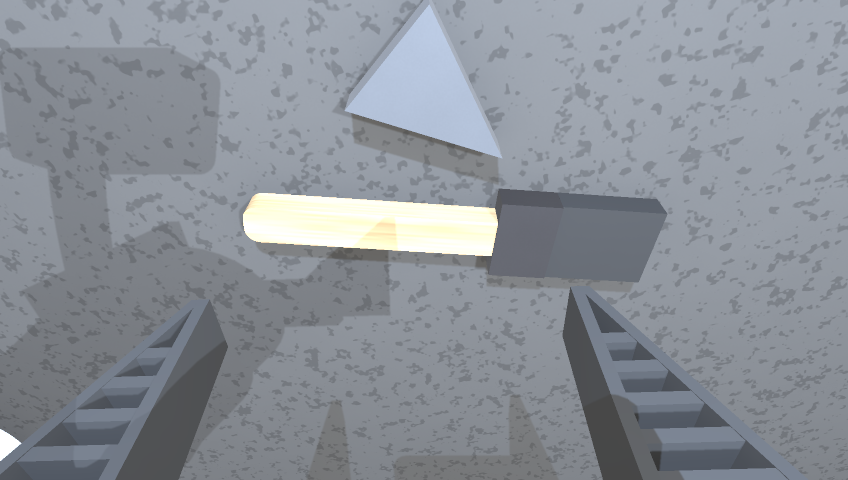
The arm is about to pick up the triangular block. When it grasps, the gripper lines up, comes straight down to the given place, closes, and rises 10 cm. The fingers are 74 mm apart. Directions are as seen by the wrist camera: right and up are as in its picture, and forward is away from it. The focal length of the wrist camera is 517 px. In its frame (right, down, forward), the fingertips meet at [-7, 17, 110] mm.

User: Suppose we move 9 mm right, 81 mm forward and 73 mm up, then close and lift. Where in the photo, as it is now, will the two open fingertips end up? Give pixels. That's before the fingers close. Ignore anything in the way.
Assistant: [329, 92] and [530, 83]

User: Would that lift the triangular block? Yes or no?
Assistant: Yes

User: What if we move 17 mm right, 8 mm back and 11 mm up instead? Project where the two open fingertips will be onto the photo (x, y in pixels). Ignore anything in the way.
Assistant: [290, 276] and [667, 262]

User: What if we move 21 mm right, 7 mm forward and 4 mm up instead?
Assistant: [321, 302] and [650, 291]

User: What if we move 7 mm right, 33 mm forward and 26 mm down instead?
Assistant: [291, 398] and [558, 389]

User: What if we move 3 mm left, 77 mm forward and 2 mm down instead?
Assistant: [295, 295] and [498, 287]

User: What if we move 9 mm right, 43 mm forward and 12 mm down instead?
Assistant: [306, 342] and [557, 334]

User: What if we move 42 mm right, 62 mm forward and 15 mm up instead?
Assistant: [416, 248] and [640, 239]
